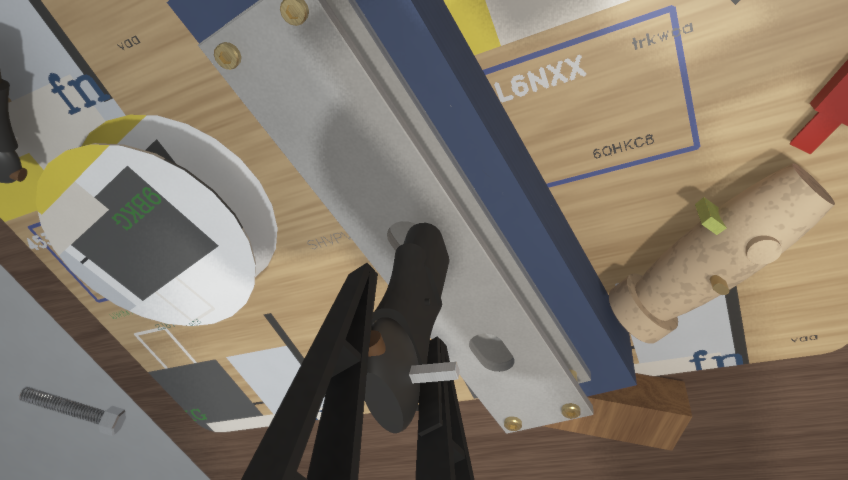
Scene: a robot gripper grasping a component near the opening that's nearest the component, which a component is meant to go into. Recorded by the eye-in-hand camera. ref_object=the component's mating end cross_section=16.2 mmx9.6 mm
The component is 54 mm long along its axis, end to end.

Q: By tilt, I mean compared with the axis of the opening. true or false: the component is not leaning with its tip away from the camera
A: false

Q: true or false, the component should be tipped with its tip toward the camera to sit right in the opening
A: true

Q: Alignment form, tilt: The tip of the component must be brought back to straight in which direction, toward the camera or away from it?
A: The tip must be brought back 4° toward the camera.

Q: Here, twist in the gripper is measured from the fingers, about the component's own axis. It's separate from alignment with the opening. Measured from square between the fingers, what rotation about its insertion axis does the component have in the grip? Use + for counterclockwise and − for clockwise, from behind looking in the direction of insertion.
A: -20°

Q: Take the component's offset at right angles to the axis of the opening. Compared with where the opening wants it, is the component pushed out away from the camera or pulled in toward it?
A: Pulled in

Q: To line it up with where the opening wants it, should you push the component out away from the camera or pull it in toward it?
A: Push out

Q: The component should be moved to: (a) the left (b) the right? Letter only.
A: a

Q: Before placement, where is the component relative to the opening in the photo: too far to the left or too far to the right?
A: It's too far to the right.

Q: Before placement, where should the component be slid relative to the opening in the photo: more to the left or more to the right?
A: It should be slid more to the left.

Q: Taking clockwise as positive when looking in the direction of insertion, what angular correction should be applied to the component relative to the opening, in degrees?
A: -15°
